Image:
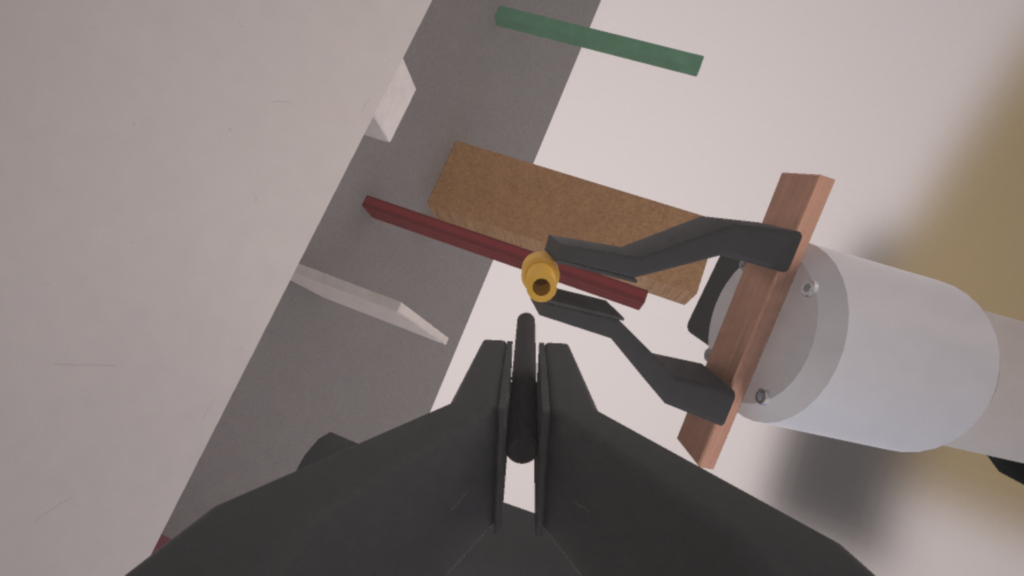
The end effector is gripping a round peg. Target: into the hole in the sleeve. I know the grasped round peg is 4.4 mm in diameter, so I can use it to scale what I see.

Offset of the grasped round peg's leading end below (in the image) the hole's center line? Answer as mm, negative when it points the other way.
6
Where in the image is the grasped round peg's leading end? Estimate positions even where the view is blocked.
[526, 320]
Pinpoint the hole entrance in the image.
[541, 287]
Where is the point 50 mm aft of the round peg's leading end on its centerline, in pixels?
[522, 425]
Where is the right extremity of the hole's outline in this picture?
[550, 287]
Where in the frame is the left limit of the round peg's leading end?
[518, 320]
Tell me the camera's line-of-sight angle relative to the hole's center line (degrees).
14°
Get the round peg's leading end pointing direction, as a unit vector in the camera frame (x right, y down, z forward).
[0.04, -0.23, 0.97]
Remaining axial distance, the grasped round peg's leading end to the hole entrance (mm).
Can't tell exactly from nearly end-on: about 6 to 19 mm. A look from the side would help.
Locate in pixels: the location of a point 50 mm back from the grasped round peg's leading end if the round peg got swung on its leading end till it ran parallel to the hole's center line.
[523, 425]
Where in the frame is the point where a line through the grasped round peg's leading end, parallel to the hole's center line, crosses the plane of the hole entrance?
[526, 311]
